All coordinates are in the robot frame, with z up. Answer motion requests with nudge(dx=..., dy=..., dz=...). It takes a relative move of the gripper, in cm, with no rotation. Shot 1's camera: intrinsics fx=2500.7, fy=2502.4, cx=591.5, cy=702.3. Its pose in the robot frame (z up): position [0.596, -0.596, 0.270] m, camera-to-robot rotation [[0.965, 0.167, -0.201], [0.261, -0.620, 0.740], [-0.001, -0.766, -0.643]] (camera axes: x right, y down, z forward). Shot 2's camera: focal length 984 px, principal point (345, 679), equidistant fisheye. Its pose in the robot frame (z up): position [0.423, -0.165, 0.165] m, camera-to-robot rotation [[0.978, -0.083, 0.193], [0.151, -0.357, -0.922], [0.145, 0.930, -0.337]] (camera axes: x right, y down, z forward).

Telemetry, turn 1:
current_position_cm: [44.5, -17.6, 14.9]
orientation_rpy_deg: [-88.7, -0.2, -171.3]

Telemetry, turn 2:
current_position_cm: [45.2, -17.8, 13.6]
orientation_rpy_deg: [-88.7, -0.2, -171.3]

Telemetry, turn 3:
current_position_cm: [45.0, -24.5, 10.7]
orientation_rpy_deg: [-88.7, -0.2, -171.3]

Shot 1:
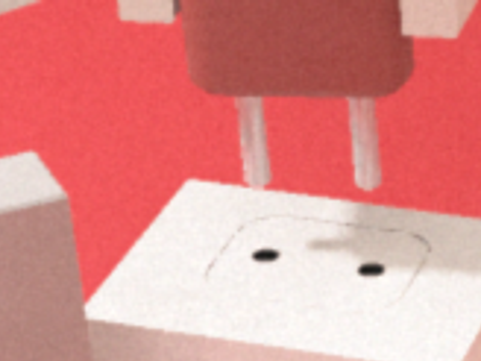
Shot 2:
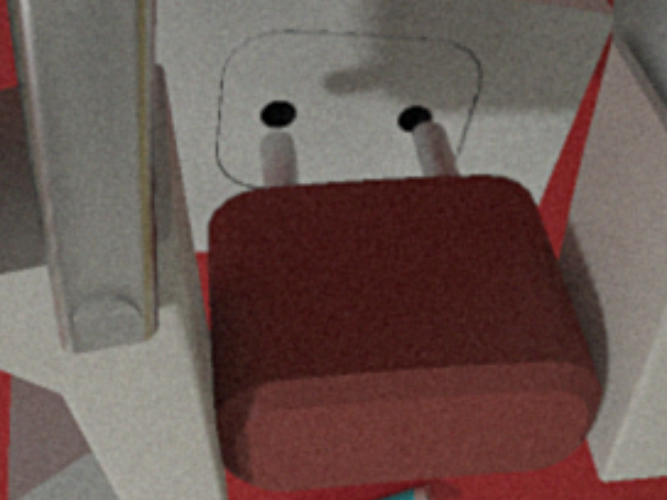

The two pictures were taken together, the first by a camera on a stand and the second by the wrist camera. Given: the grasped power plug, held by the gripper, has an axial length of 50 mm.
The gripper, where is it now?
[45.0, -24.5, 10.7]
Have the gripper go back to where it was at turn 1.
nudge(dx=-0.5, dy=6.9, dz=4.2)
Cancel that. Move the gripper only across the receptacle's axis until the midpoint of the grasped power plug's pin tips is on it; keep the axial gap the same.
nudge(dx=0.2, dy=-0.5, dz=0.0)
